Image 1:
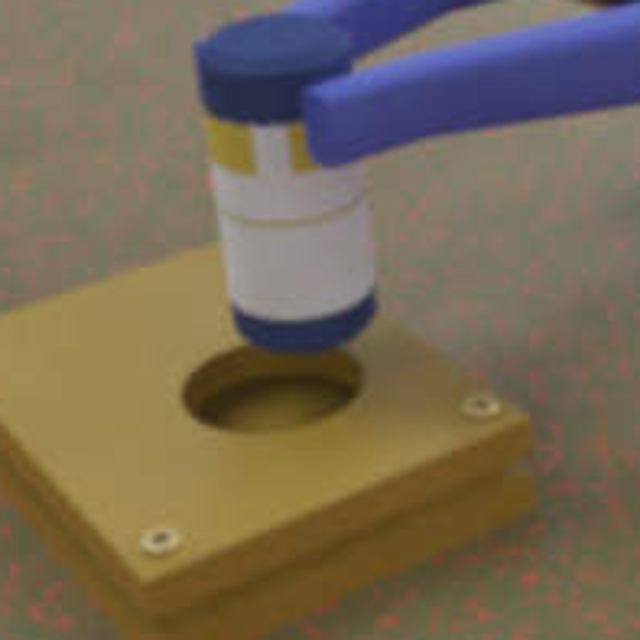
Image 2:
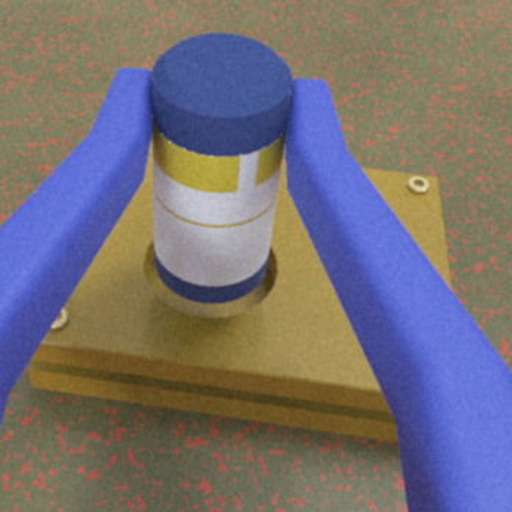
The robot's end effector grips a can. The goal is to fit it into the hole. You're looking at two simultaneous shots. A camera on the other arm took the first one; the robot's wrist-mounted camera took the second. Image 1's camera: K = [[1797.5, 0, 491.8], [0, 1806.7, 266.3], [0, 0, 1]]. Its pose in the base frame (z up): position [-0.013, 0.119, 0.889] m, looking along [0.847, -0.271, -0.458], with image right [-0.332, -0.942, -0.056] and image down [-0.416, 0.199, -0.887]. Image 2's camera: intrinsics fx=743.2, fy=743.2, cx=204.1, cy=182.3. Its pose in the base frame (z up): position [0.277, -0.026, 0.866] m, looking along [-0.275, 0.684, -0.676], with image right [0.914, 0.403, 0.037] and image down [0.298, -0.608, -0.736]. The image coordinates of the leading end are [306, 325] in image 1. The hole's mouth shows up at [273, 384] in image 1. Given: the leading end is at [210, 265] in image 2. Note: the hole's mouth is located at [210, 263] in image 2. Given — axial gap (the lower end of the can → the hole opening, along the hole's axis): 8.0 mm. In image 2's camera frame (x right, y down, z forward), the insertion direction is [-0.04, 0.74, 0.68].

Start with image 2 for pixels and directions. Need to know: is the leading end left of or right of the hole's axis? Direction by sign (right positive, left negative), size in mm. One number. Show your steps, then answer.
Leading end at [210, 265], hole at [210, 263]
Gap along the axis ≈ 8.0 mm
Pushed straight in, it lands at [208, 290]
Its miss has a component of 0.5 px left
Scale that way ≈ 4.56 px/mm
Offset = 0.5 / 4.56 = 0.1 mm
So: -0.1
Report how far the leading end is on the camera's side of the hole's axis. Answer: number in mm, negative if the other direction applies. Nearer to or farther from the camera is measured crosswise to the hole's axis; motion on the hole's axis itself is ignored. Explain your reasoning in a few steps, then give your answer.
Image 2: leading end at [210, 265], hole at [210, 263]
Image 1: leading end at [306, 325], hole at [273, 384]
Let g be the gap along the axis, d the offset away from image 2's camera, and s the offset to the right in image 2
s ≈ -0.1 mm
In image 2 it looks -0.4 mm out along the axis: 0.66 g + 0.75 d = -0.4
In image 1 it looks 8.7 mm out along the axis: 0.86 g - 0.25 d + 0.44 s = 8.7
Solving: g = 8.0 mm, d = -7.5 mm
So: 7.5
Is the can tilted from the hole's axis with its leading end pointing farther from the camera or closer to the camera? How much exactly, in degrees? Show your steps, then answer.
If it were straight, the can would be seen about 41° from end-on
It's seen about 41° from end-on
Its top leans 41 - 41 = 0°
So: 0 degrees
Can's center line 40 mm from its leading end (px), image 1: [279, 95]
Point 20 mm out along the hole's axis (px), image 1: [258, 274]
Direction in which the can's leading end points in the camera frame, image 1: [0.06, 0.89, 0.46]
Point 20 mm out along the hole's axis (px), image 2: [215, 198]
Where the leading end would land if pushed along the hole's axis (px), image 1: [311, 367]
